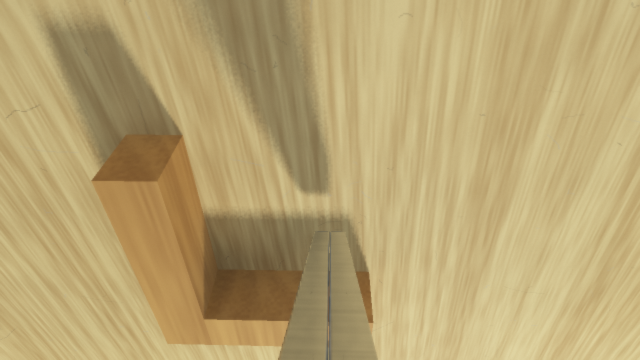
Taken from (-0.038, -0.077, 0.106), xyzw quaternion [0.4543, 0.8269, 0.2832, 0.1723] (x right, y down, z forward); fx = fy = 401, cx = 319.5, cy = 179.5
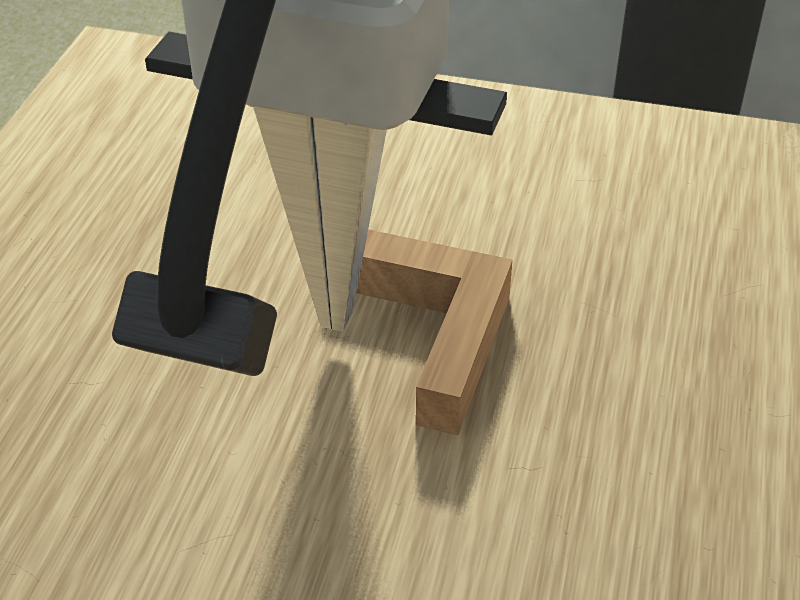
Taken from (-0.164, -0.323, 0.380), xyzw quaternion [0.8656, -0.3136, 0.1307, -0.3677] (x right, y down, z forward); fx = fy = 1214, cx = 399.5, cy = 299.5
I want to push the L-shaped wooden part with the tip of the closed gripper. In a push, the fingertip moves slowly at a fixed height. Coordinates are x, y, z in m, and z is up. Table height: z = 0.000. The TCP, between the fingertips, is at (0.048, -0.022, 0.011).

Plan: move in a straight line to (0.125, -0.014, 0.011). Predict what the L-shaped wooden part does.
It slides, and turns clockwise by about 45° (seen from above).

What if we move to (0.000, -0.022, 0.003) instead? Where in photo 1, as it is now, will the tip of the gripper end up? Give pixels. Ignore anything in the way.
(418, 125)
